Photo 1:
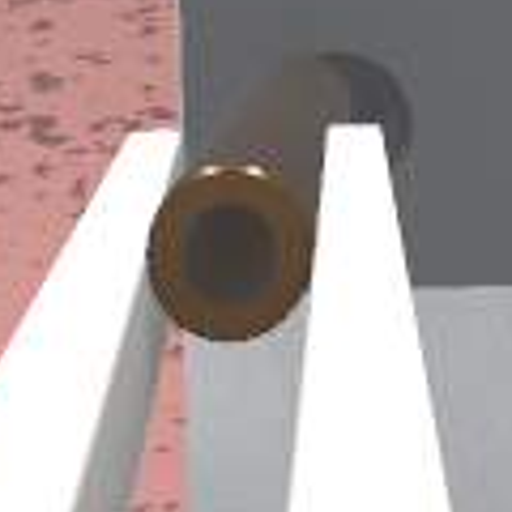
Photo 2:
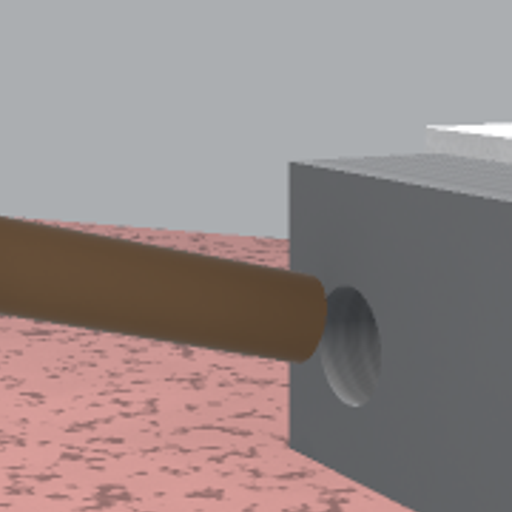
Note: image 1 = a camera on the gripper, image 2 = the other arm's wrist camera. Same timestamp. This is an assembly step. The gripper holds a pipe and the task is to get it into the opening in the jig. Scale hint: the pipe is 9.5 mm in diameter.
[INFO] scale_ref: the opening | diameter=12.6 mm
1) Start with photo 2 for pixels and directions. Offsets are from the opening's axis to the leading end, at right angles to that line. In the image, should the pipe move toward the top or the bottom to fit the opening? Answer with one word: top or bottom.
bottom
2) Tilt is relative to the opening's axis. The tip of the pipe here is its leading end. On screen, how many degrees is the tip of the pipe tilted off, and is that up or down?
13°, down
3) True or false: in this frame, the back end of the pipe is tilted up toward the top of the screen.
True
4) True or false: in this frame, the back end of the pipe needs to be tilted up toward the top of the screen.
False
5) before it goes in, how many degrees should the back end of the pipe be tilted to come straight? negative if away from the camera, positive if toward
-3°
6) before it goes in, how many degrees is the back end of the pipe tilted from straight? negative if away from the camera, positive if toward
+3°
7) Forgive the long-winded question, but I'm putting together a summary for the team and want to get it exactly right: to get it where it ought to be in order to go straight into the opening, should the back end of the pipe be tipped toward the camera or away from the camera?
Away
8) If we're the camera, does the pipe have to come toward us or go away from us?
toward us
